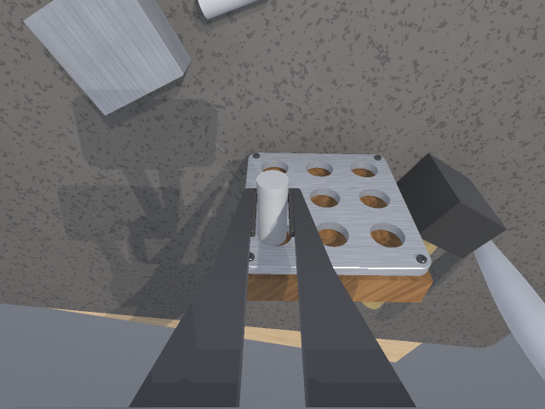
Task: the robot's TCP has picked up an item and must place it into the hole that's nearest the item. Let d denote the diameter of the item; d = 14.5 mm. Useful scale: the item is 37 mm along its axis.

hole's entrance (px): (275, 233)
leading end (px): (272, 235)
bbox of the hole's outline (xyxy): [258, 221, 292, 246]
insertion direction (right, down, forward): [-0.02, 0.75, 0.66]
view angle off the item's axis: 43.2 degrees
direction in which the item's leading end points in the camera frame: [0.00, 0.75, 0.66]
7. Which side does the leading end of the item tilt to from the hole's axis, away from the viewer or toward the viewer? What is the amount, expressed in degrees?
toward, 0.2 degrees
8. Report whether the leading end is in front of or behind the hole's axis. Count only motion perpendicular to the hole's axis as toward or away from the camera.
in front
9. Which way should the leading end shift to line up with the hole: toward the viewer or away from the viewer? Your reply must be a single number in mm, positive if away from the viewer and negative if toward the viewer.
3.3
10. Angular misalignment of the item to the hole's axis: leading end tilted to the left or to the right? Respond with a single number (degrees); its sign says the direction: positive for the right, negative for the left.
1.1
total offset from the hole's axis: 3.7 mm
